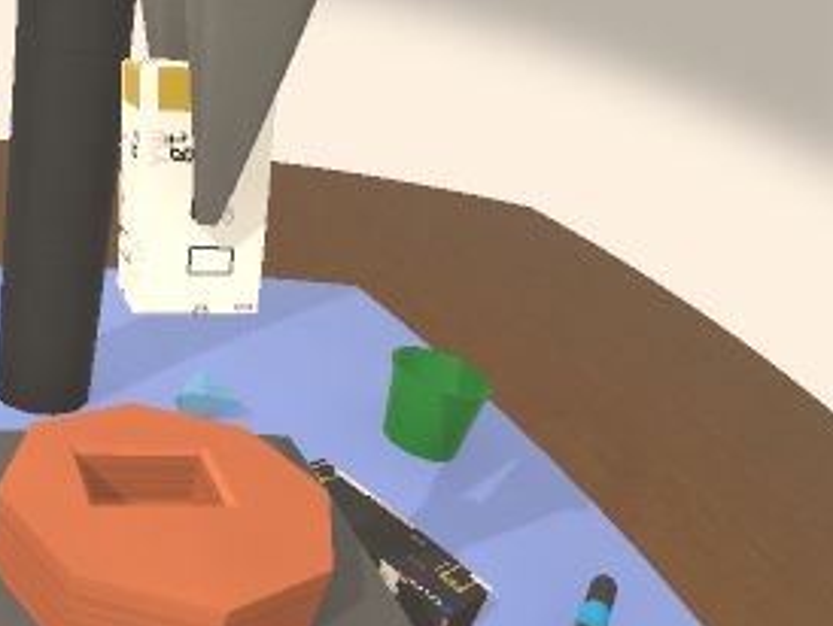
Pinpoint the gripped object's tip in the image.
(185, 301)
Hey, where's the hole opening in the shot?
(152, 474)
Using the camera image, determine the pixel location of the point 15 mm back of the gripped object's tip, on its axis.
(190, 229)
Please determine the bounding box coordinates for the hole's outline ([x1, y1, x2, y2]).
[78, 448, 229, 502]
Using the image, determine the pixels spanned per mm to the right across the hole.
4.4
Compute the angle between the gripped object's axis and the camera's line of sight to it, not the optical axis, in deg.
69
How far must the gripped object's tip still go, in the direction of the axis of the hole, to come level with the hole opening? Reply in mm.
43 mm
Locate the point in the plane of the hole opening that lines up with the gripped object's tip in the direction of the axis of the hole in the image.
(151, 481)
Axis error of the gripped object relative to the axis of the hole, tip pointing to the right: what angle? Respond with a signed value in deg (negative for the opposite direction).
5
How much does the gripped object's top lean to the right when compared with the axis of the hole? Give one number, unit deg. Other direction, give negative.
-5
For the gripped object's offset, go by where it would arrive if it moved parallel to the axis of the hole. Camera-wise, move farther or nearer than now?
Farther
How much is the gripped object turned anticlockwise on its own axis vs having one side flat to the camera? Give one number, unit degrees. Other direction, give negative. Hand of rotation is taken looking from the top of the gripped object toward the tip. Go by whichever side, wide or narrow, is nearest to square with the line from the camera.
16
